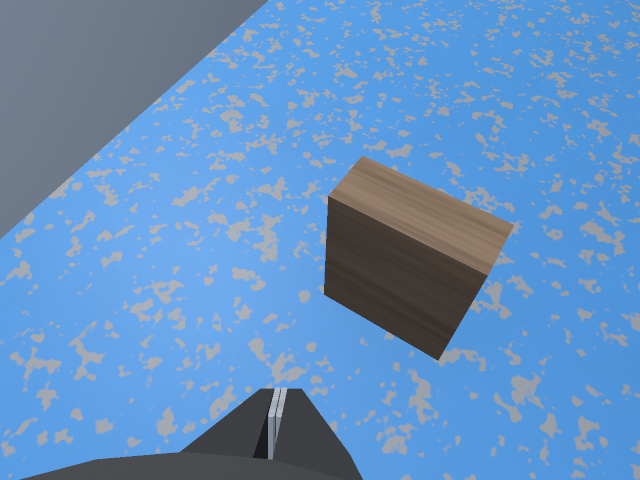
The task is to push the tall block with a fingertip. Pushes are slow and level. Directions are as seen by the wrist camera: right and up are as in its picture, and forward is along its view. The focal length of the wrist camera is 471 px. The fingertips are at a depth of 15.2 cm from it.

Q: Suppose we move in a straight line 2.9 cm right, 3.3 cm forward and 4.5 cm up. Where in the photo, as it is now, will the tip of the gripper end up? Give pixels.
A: [360, 265]

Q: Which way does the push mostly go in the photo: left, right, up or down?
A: up

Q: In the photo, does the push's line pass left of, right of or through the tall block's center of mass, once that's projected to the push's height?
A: Left of it

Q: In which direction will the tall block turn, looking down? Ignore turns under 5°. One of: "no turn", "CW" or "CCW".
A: CW
